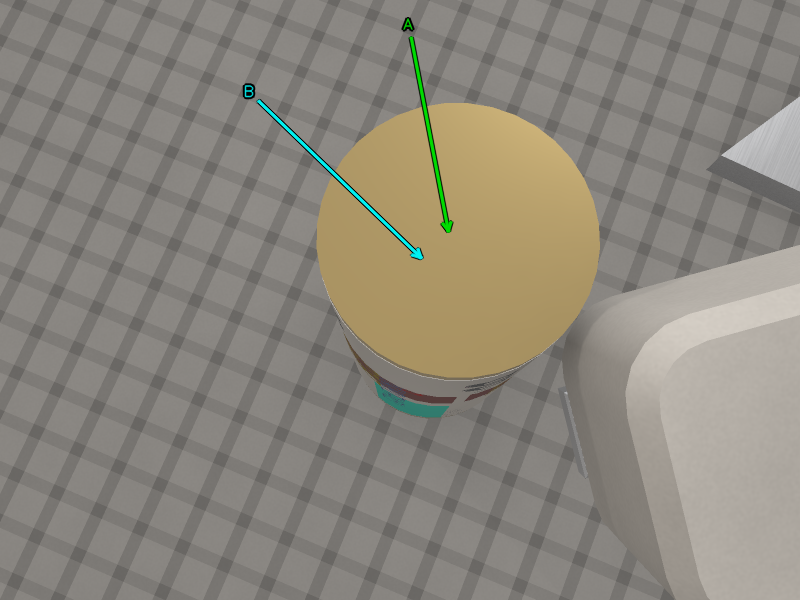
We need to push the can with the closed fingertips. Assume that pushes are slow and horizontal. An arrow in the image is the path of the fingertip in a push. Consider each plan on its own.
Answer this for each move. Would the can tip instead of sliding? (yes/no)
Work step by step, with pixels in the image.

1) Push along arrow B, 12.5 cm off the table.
Center of mass: (441, 302)
Path: (258, 101) to (420, 257)
The push is 12.5 cm up, and the edge of the base is 2.6 cm past the center of mass.
Tipping takes table friction over about 0.2, and most tables have more.
Answer: yes

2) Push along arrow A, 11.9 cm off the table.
Center of mass: (441, 302)
Path: (411, 37) to (448, 230)
The push is 11.9 cm up, and the edge of the base is 2.6 cm past the center of mass.
Tipping takes table friction over about 0.2, and most tables have more.
Answer: yes
